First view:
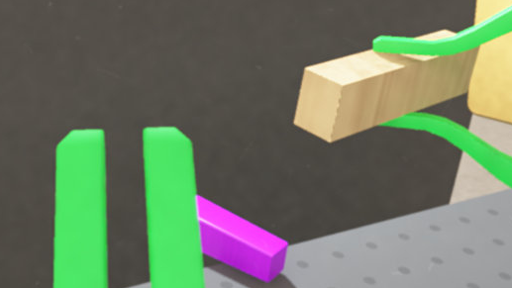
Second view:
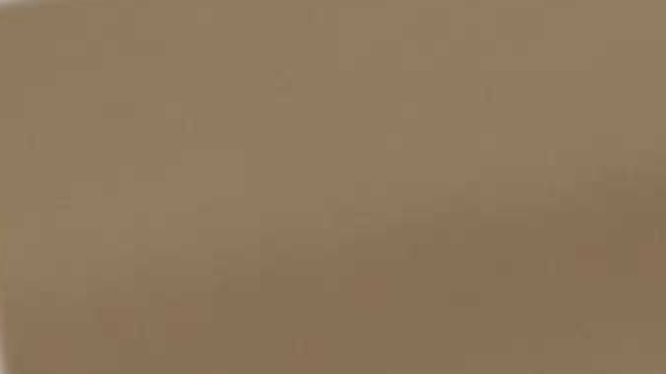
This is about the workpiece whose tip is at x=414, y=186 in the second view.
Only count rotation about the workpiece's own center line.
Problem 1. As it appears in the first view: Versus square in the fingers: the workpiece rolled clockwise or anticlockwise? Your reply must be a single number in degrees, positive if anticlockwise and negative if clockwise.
-10
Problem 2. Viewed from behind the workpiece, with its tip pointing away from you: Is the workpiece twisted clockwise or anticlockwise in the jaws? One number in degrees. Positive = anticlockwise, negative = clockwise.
10
